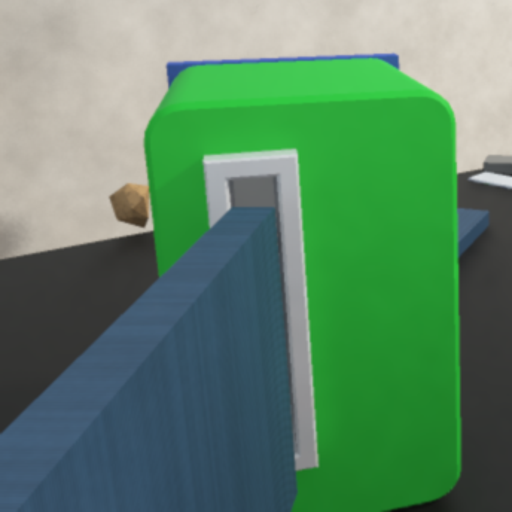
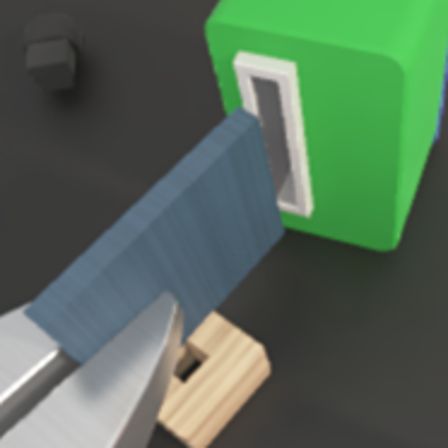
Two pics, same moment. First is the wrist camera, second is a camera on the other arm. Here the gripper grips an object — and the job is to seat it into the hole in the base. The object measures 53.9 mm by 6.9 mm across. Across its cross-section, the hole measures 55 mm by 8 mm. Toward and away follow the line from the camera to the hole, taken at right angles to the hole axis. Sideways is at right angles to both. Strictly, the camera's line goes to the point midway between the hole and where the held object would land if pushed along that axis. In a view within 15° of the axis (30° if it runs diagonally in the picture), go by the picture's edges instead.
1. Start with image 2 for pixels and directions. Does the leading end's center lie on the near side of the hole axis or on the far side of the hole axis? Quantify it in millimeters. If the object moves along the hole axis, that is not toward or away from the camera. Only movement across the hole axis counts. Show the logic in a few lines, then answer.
Image 2: leading end at (264, 176), hole at (275, 150)
Image 1: leading end at (266, 356), hole at (264, 325)
Let g be the gap along the axis, d the offset away from image 2's camera, and s the offset to the right in image 2
s ≈ 0.5 mm
In image 2 it looks 8.3 mm out along the axis: 0.81 g + 0.59 d = 8.3
In image 1 it looks 5.2 mm out along the axis: 0.43 g + 0.83 d + 0.36 s = 5.2
Solving: g = 9.4 mm, d = 1.2 mm
=> Far side, 1.2 mm

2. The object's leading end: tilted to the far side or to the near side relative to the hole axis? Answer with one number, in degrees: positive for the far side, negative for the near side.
-9

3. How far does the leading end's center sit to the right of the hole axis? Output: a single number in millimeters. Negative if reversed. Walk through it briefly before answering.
Leading end at (264, 176), hole at (275, 150)
Gap along the axis ≈ 9.4 mm
Pushed straight in, it lands at (276, 153)
Its miss has a component of 1.6 px right
Scale that way ≈ 3.39 px/mm
Offset = 1.6 / 3.39 = 0.5 mm
=> 0.5

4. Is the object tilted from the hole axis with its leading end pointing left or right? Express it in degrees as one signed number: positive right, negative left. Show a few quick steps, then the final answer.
Leading end at (264, 176)
50 mm back along its center line: (145, 300)
If it were straight, that would be at (193, 322)
The difference has a component of 54.0 px left
At about 3.91 px/mm, that's 54.0 / 3.91 = 13.8 mm
Its back end leans asin(13.8 / 50) = 16° that way, so its leading end points right
=> 16

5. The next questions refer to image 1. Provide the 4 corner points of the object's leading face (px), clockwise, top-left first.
(232, 206), (275, 206), (297, 491), (259, 491)

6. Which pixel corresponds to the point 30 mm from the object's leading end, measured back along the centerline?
(201, 475)

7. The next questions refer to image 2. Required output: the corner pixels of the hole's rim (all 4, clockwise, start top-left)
(248, 76), (277, 82), (297, 208), (274, 202)

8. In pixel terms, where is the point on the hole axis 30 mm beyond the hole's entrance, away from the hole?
(237, 229)

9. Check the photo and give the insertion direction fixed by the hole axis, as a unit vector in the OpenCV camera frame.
[0.31, -0.83, 0.46]

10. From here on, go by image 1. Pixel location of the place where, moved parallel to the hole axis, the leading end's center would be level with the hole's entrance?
(265, 332)
